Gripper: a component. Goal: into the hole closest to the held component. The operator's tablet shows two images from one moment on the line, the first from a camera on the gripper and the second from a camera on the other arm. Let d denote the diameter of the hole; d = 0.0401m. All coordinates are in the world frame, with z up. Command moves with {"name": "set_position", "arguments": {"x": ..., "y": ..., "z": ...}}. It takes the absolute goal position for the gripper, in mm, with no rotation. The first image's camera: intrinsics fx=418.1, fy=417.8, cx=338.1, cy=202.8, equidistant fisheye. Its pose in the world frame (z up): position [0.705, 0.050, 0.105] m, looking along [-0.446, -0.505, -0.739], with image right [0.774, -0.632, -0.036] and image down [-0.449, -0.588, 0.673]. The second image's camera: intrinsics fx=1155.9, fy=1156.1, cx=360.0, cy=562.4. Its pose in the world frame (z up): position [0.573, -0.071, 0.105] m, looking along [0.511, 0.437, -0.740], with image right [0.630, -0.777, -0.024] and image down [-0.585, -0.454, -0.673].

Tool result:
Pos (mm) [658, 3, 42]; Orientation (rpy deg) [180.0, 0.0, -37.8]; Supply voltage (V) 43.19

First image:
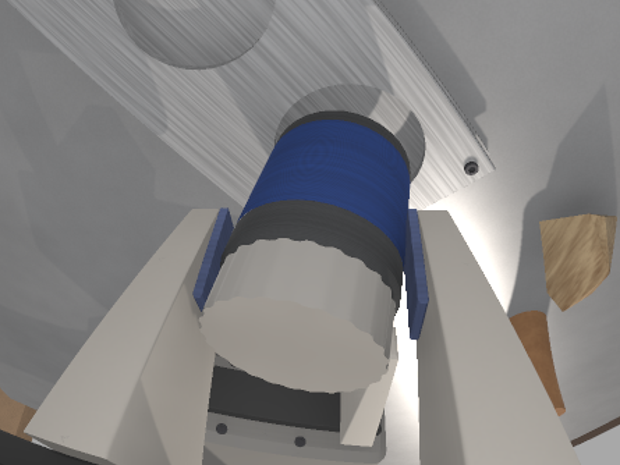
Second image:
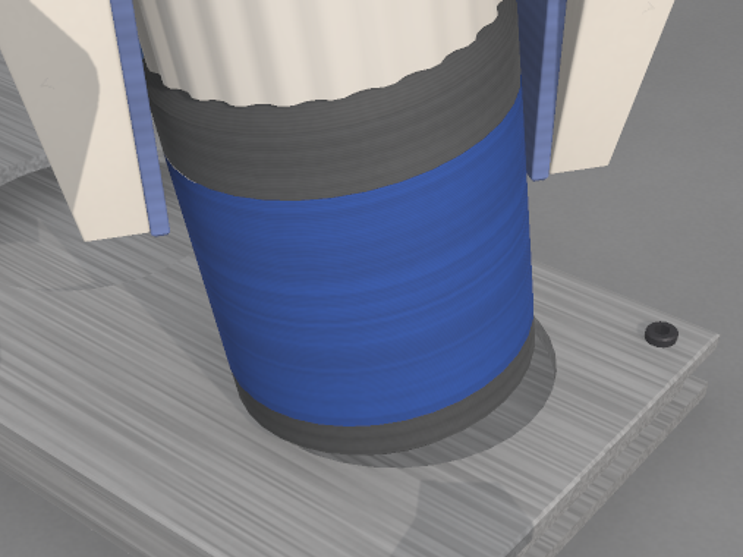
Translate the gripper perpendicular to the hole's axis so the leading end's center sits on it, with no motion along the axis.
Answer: {"name": "set_position", "arguments": {"x": 662, "y": 4, "z": 42}}
